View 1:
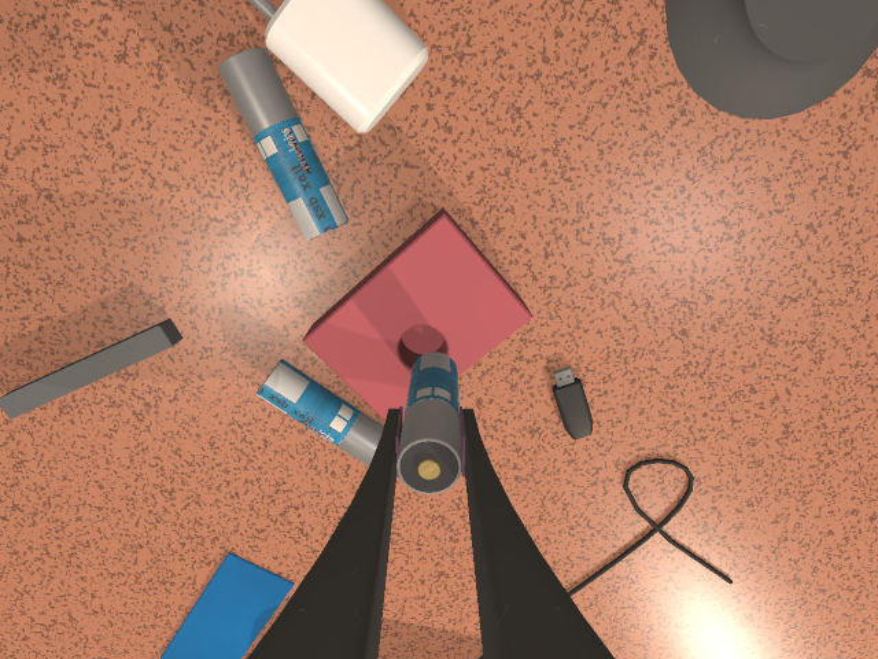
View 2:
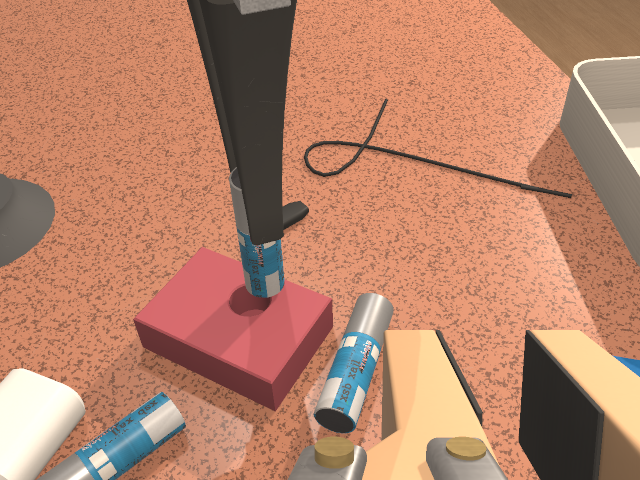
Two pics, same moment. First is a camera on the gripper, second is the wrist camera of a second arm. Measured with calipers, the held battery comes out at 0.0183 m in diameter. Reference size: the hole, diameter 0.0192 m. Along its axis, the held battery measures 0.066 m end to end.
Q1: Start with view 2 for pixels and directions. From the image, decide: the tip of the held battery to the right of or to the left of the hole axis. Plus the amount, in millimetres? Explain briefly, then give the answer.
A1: Tip at (265, 283), hole at (249, 299)
Gap along the axis ≈ 2.6 mm
Pushed straight in, it lands at (265, 286)
Its miss has a component of 17.5 px to the right
Scale that way ≈ 2.16 px/mm
Offset = 17.5 / 2.16 = 8.1 mm
=> Right, 8.1 mm
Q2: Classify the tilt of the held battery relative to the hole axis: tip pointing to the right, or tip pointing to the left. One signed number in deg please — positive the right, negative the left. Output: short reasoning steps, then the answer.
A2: Tip at (265, 283)
20 mm back along its center line: (261, 253)
If it were straight, that would be at (261, 252)
The difference has a component of 0.2 px to the right
At about 2.26 px/mm, that's 0.2 / 2.26 = 0.1 mm
Its back end leans asin(0.1 / 20) = 0° that way
=> 0
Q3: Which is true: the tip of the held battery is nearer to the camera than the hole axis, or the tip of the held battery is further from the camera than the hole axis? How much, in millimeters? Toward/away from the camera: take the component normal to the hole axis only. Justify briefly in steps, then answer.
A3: View 2: tip at (265, 283), hole at (249, 299)
View 1: tip at (434, 372), hole at (422, 349)
Let g be the gap along the axis, d the offset away from view 2's camera, and s the offset to the right in view 2
s ≈ 8.1 mm
In view 2 it looks 6.2 mm out along the axis: 0.66 g + 0.75 d - 0.01 s = 6.2
In view 1 it looks 5.1 mm across the axis (right is positive): 0.99 d - 0.12 s = 5.1
Solving: g = 2.5 mm, d = 6.1 mm
=> Further, 6.1 mm
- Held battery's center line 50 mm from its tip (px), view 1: (430, 439)
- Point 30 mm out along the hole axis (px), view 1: (421, 381)
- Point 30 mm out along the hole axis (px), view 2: (242, 253)
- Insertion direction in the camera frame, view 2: [0.03, 0.72, 0.69]
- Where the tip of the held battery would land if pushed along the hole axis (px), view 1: (434, 370)
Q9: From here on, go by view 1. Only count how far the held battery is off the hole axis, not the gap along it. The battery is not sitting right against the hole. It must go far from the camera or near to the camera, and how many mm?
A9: Near to the camera, by 8.9 mm.
